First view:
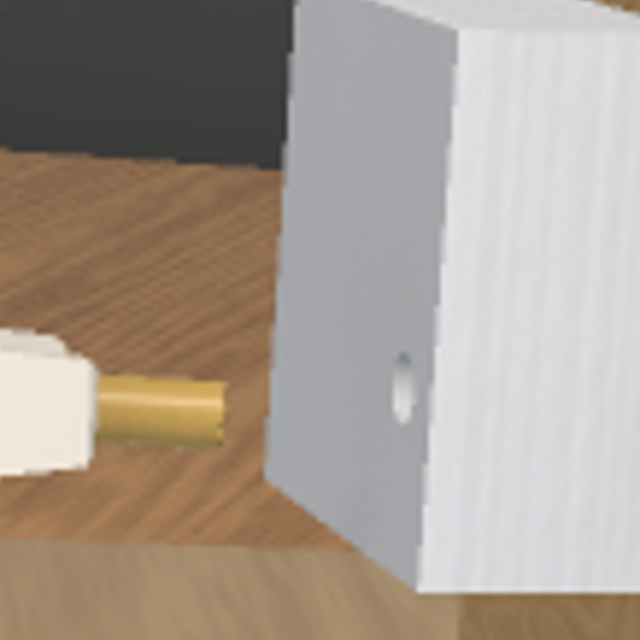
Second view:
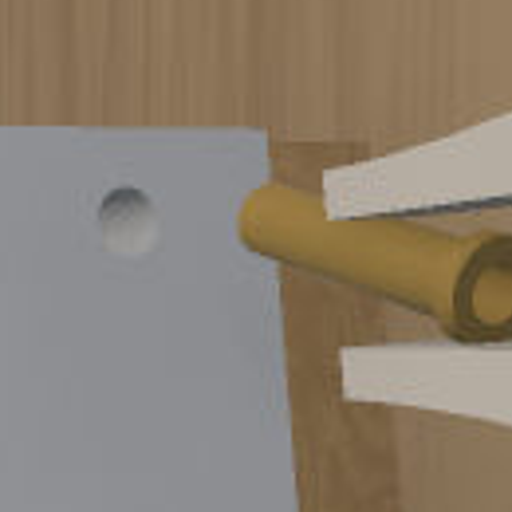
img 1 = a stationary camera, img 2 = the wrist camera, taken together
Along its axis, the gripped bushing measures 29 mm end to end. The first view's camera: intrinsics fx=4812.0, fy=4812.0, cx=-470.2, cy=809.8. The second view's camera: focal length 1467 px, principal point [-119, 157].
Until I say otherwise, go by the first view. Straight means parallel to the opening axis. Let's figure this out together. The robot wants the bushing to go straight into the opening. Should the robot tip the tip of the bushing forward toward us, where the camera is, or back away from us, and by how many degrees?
Back away from us, 16.7 degrees.

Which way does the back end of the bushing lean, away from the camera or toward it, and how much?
Away from the camera, 16.7 degrees.

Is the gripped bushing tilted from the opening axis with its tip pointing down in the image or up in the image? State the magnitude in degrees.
3.1° down

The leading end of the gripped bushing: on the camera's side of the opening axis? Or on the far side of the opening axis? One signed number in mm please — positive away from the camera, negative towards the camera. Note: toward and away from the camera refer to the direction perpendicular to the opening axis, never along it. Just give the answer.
2

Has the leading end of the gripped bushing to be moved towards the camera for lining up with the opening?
Yes

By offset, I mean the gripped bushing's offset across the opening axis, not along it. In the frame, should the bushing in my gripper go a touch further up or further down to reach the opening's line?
up

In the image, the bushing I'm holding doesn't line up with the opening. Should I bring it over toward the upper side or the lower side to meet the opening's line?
upper

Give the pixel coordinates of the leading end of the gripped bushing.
[223, 416]

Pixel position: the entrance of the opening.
[403, 387]

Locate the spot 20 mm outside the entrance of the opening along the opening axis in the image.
[219, 386]

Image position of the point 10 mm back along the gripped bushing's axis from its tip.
[129, 410]

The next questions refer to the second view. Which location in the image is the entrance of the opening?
[128, 222]

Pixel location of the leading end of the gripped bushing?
[267, 219]

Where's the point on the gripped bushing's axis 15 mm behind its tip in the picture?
[375, 254]

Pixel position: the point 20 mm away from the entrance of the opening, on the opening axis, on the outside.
[245, 204]

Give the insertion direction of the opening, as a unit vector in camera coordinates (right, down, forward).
[-0.42, 0.12, 0.90]

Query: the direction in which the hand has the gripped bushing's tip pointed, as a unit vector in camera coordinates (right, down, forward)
[-0.41, -0.17, 0.90]

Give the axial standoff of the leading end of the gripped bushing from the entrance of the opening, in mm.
19

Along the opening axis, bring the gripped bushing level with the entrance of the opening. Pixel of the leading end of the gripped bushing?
[154, 233]

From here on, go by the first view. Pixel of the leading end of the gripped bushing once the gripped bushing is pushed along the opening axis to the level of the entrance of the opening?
[397, 417]
